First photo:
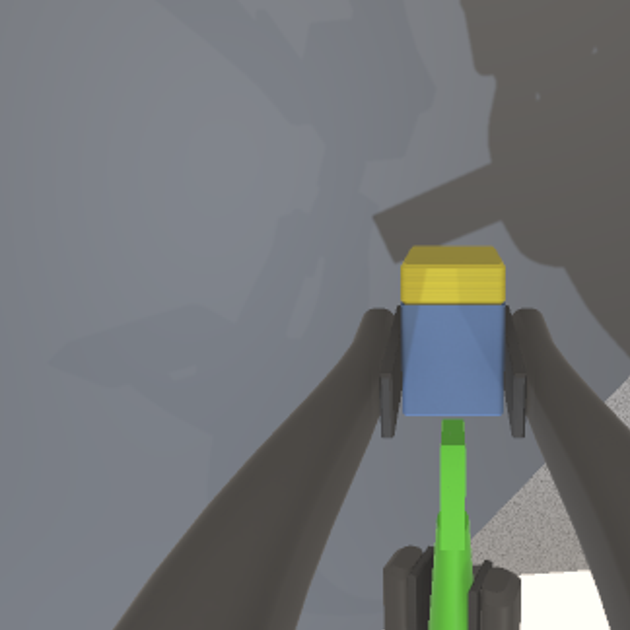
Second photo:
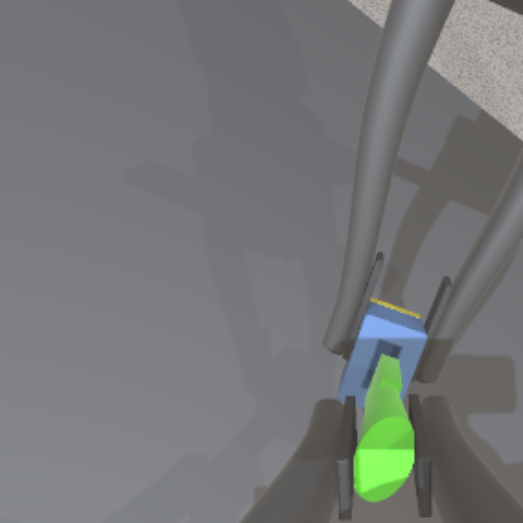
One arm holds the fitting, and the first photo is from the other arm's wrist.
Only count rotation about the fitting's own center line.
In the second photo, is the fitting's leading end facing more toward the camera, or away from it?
Away

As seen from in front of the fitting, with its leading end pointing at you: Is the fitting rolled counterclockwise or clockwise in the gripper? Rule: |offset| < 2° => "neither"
Counterclockwise

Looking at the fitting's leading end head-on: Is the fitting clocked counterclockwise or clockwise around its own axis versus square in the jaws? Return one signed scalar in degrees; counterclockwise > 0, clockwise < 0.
21

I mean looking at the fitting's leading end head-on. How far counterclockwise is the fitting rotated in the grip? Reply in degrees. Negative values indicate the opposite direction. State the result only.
21
